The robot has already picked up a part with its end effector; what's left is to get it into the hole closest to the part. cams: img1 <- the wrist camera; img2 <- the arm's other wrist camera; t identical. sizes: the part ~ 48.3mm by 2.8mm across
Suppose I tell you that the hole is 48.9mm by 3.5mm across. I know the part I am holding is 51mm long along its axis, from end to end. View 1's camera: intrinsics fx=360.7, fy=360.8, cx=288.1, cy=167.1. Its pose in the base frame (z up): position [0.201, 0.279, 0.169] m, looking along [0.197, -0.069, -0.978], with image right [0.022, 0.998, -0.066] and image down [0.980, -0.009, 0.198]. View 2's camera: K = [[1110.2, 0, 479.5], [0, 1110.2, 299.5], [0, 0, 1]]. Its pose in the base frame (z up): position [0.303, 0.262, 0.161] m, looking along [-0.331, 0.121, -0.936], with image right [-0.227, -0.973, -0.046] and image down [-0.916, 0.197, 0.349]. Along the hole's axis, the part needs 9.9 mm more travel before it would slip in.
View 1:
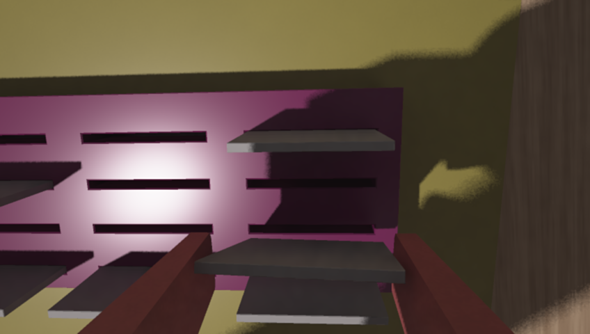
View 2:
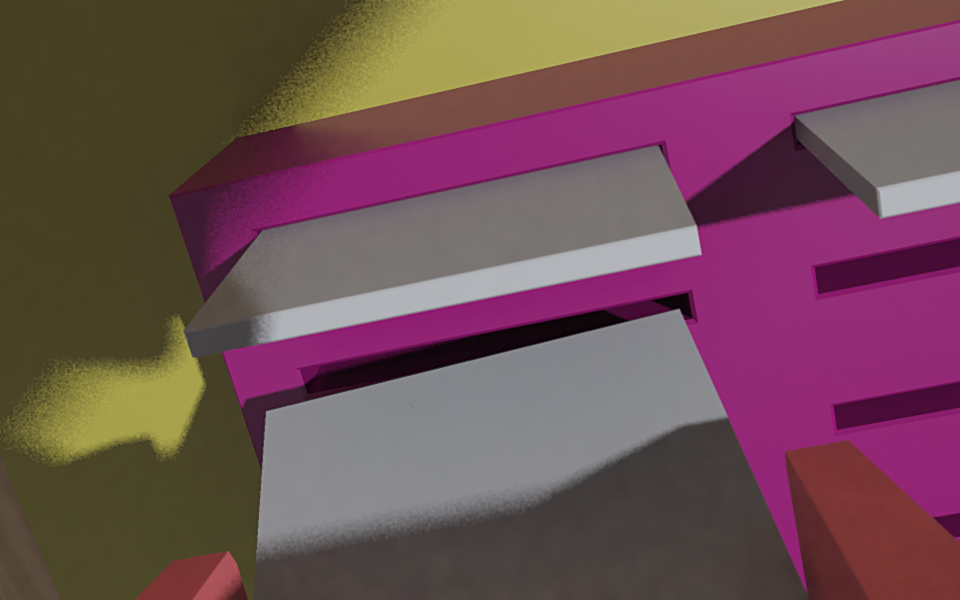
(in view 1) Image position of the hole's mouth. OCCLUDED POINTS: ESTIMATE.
[311, 229]

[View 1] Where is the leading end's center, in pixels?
[315, 243]

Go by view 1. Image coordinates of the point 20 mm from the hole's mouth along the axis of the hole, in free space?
[310, 251]

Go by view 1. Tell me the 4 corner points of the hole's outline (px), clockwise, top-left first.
[249, 225], [374, 225], [374, 233], [249, 233]

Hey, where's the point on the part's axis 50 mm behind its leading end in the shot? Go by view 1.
[295, 271]

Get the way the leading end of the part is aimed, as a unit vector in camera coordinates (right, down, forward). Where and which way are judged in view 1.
[0.16, 0.08, 0.98]

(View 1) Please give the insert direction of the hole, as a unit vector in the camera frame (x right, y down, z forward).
[0.07, -0.20, 0.98]

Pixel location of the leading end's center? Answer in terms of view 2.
[473, 368]

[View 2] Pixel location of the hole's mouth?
[492, 346]

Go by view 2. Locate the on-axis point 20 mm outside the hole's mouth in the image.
[486, 419]

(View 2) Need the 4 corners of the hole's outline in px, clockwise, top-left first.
[298, 371], [688, 293], [693, 320], [306, 396]

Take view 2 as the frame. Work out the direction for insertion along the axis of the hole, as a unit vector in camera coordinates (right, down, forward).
[0.05, -0.35, 0.94]

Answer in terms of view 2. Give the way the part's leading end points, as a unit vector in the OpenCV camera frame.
[-0.11, -0.57, 0.81]

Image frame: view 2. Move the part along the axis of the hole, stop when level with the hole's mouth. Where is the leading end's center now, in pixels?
[477, 336]

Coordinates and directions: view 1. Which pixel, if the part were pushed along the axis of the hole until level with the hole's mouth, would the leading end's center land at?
[315, 233]

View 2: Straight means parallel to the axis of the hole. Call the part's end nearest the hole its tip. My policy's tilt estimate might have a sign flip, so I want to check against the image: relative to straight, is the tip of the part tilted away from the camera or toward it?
The tip is tilted toward the camera.

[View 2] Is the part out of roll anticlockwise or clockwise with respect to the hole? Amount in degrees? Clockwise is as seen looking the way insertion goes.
0.0°

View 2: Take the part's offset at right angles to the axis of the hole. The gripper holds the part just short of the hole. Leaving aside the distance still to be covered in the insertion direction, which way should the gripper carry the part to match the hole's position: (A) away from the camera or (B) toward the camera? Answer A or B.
A

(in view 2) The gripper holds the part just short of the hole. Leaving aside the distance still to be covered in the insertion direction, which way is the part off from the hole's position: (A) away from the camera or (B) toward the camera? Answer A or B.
B

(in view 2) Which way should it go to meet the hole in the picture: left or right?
Right

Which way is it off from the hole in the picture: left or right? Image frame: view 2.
Left
